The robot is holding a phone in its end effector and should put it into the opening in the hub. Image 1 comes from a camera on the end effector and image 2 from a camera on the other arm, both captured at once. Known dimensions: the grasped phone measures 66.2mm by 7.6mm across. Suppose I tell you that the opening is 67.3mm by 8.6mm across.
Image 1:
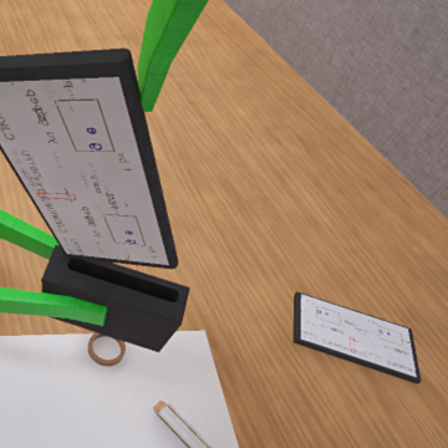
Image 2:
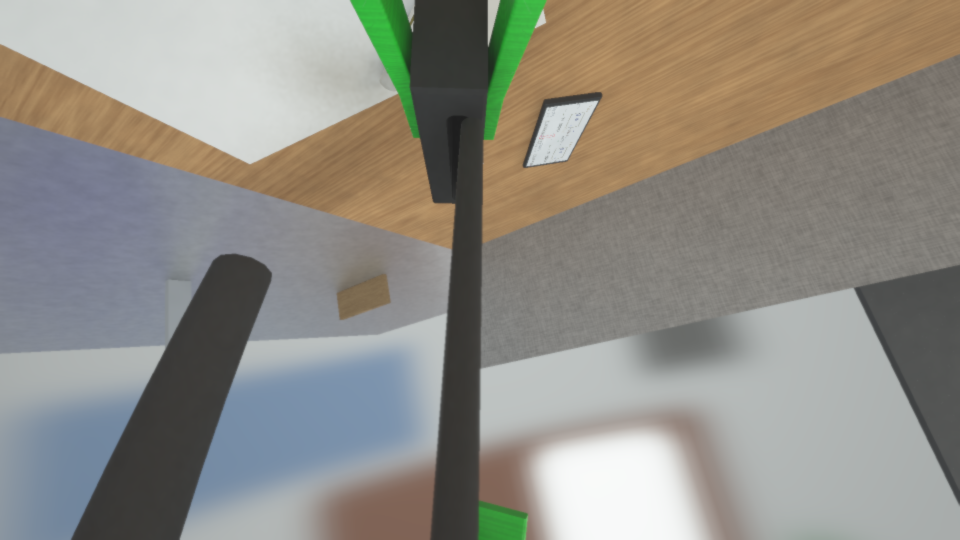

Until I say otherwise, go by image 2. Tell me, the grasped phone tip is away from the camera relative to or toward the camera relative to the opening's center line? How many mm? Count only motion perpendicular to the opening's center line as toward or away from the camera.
Toward, 5.9 mm

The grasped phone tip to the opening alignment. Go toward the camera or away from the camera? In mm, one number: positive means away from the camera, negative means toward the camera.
+5.9

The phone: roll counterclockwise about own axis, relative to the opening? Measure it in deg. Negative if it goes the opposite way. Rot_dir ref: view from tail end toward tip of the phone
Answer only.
+1

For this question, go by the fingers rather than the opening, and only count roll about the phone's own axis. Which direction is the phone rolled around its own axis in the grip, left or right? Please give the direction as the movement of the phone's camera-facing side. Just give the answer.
Right

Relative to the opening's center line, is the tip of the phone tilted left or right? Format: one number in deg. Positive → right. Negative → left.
+2

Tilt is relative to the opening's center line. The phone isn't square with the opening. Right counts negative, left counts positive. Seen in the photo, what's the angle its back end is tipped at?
2°

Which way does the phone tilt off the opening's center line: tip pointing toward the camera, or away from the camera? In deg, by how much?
Away, 21 deg

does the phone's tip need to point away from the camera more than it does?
no
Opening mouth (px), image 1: [123, 279]
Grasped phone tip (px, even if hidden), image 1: [119, 257]
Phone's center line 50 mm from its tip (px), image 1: [95, 202]
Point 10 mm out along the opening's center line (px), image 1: [125, 272]
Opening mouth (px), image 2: [459, 167]
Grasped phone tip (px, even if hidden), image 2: [471, 193]
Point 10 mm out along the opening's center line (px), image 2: [459, 188]
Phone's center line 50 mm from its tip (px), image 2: [467, 300]
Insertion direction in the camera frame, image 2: [0.00, -0.97, 0.24]
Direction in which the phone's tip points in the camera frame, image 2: [0.01, -0.81, 0.58]
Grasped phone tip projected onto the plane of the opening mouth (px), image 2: [471, 159]
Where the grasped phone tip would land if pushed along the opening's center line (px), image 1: [115, 269]
